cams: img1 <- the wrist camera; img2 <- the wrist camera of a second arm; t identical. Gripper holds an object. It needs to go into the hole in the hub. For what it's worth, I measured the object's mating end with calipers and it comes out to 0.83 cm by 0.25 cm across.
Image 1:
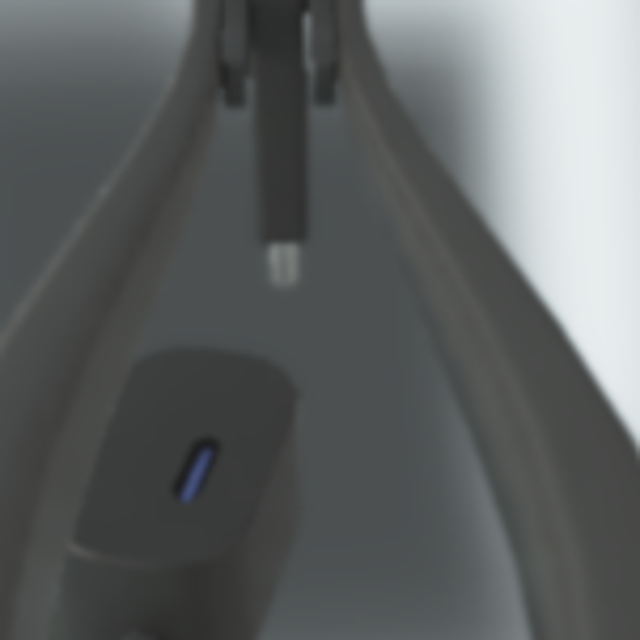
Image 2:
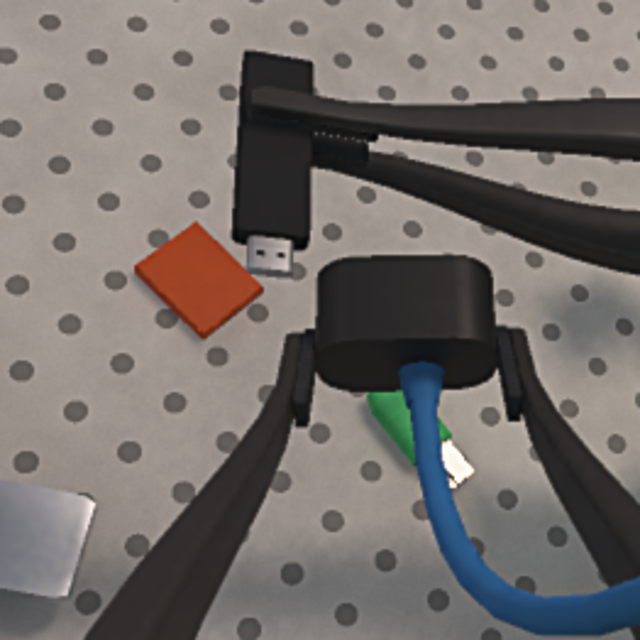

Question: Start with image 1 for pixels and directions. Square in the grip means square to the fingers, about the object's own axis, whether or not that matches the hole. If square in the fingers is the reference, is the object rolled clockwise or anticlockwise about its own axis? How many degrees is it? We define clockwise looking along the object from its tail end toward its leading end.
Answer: 2° clockwise
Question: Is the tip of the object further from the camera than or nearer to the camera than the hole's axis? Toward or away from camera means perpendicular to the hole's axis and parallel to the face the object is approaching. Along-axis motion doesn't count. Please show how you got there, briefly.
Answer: Image 1: leading end at (285, 263), hole at (196, 467)
Image 2: leading end at (269, 273), hole at (418, 291)
Let g be the gap along the axis, d the offset away from image 1's camera, and s the offset to the right in image 1
s ≈ 9.4 mm
In image 1 it looks 20.2 mm out along the axis: 0.73 g + 0.68 d - 0.02 s = 20.2
In image 2 it looks -26.4 mm across the axis (right is positive): -0.95 d - 0.33 s = -26.4
Solving: g = 5.1 mm, d = 24.5 mm
Final answer: further
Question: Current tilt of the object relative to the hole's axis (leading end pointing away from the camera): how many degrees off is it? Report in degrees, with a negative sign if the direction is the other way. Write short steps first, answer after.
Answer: Leading end at (285, 263)
30 mm back along its center line: (279, 14)
If it were straight, that would be at (280, 14)
The difference has a component of 0.6 px further from the camera
At about 4.91 px/mm, that's 0.6 / 4.91 = 0.1 mm
Its tail end leans asin(0.1 / 30) = 0° that way
Final answer: 0
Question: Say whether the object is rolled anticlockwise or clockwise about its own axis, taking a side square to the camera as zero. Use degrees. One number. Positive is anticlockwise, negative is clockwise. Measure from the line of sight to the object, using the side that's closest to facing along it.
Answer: -2
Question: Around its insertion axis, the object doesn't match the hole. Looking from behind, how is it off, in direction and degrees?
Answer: Counter-clockwise by 15°
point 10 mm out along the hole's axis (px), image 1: (192, 385)
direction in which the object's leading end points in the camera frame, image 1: [-0.02, 0.88, 0.47]
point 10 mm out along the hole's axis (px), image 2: (417, 243)
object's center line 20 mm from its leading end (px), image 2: (273, 181)
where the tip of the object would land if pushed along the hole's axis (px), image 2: (268, 298)
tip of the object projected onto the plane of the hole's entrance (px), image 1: (286, 301)
